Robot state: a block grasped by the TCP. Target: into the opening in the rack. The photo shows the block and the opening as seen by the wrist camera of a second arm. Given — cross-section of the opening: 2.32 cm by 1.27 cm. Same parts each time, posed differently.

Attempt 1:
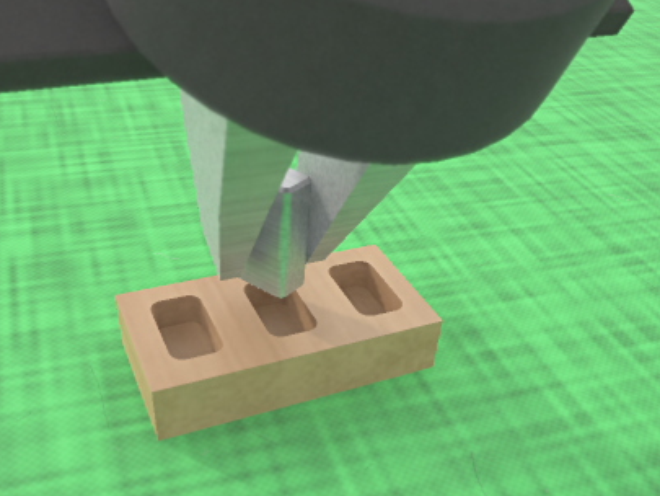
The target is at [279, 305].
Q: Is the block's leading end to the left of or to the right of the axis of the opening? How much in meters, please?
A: 0.0045 m left
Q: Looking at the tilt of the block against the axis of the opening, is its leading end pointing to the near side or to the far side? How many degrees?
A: 1° to the near side
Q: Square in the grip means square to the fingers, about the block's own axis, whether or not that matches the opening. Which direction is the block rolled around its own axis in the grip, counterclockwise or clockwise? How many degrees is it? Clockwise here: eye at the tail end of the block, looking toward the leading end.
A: 30° counterclockwise
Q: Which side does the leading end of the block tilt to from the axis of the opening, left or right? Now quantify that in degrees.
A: 1° left
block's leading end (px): [261, 277]
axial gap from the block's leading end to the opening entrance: 0.0073 m

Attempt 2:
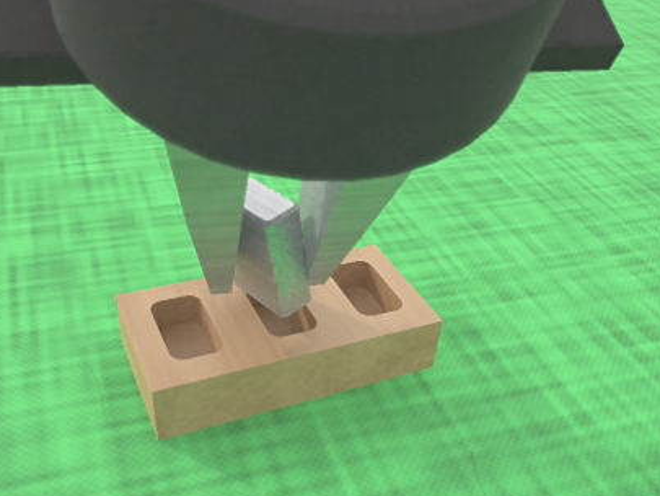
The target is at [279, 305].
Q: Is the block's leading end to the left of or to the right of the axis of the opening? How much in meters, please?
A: 0.0018 m left
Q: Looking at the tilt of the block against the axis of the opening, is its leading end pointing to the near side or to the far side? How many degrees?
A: 6° to the far side
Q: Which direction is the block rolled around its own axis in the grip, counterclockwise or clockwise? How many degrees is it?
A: 30° counterclockwise
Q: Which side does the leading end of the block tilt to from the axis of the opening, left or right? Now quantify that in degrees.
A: 9° right
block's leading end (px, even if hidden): [272, 292]
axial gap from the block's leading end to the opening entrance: 0.0035 m

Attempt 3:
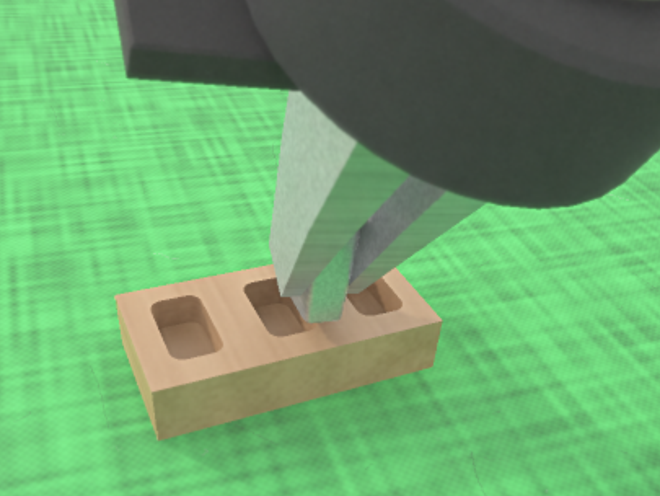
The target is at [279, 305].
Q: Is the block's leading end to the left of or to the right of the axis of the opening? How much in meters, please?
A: 0.0075 m right
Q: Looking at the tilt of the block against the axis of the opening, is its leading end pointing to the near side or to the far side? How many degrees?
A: 3° to the near side
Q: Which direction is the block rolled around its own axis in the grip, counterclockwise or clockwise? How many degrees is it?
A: 0°
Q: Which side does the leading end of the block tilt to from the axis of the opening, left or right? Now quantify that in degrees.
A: 6° left
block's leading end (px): [309, 300]
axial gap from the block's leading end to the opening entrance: 0.0022 m

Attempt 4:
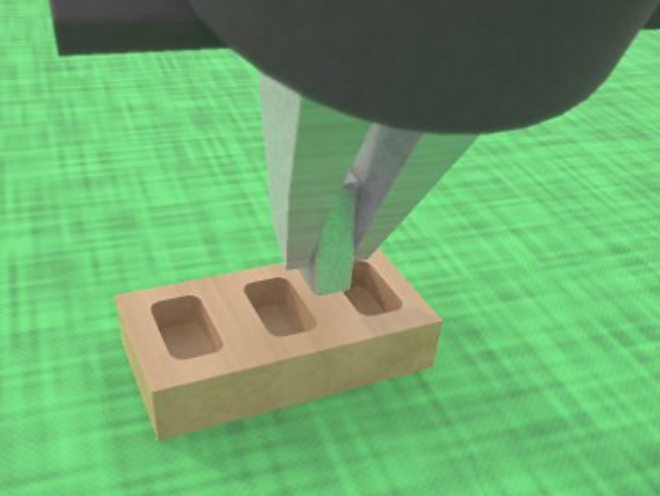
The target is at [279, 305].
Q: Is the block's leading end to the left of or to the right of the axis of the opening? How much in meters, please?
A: 0.0092 m right
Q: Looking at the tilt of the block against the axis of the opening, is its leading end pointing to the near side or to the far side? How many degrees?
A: 0°
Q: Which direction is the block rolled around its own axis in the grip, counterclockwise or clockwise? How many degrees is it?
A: 3° counterclockwise
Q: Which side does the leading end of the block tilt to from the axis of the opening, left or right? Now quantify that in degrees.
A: 0°
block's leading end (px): [318, 271]
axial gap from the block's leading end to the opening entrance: 0.0083 m

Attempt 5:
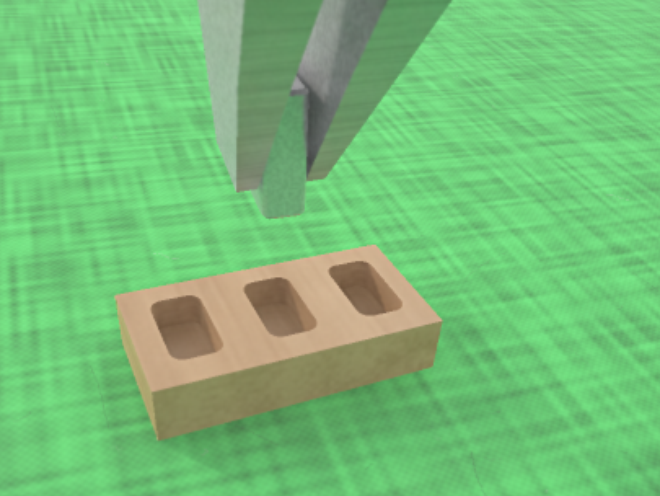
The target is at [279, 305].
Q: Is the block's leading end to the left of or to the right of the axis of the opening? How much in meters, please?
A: 0.0019 m left
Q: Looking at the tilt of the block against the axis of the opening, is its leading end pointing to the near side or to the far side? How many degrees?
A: 1° to the far side
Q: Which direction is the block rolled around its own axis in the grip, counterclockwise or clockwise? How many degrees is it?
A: 6° clockwise
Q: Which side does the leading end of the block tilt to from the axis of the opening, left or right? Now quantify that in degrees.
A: 1° right
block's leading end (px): [273, 196]
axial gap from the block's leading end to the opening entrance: 0.0272 m

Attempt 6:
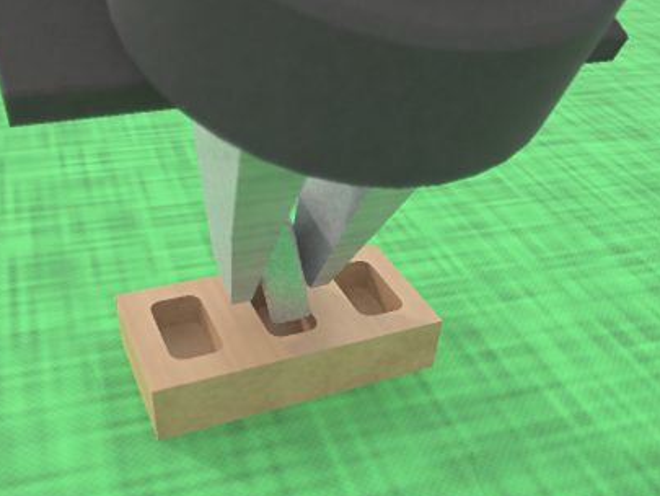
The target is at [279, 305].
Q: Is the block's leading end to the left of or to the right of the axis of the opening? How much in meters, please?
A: 0.0017 m right
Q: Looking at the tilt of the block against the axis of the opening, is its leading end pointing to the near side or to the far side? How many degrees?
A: 4° to the far side
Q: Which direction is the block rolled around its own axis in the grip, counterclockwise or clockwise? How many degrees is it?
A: 13° clockwise
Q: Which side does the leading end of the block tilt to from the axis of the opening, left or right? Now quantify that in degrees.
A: 12° right
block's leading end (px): [286, 296]
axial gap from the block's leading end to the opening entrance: 0.0014 m

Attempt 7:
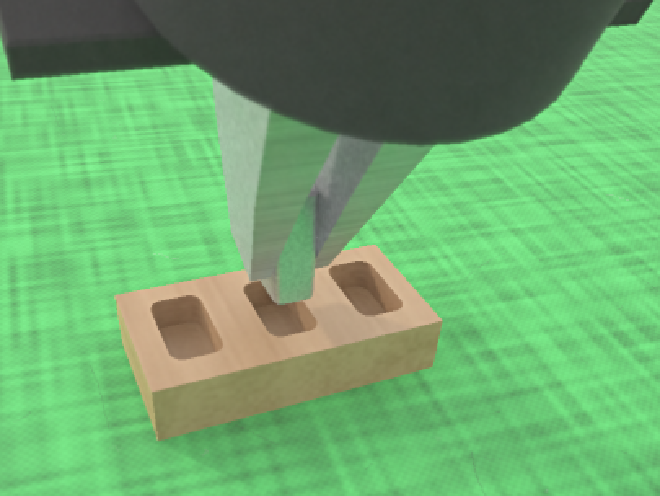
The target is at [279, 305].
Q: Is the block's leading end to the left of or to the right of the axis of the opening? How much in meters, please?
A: 0.0000 m
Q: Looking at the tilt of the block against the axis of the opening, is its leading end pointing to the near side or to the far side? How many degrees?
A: 0°
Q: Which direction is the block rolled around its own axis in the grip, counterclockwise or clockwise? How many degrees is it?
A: 0°
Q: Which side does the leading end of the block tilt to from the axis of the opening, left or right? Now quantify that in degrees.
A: 0°
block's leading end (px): [279, 280]
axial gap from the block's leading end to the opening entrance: 0.0076 m

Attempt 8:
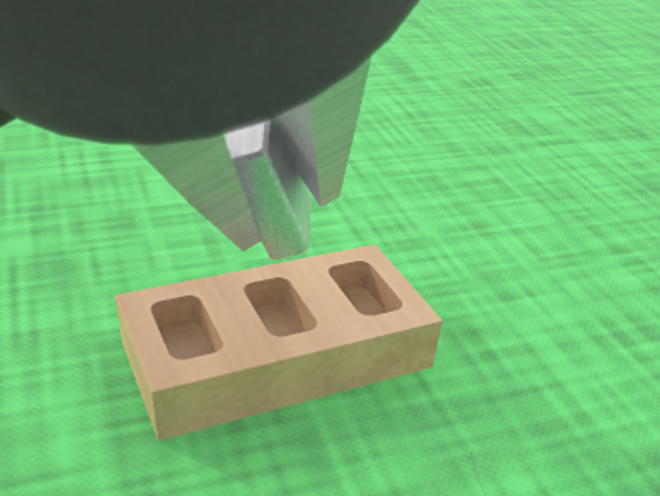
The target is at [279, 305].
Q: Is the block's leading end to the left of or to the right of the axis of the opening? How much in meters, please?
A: 0.0024 m right
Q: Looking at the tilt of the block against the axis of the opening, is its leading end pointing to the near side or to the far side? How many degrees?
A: 9° to the far side
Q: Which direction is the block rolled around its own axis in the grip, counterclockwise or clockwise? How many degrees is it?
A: 26° clockwise
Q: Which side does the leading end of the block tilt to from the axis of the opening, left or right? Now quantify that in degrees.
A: 21° right
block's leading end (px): [291, 229]
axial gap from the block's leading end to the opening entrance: 0.0196 m
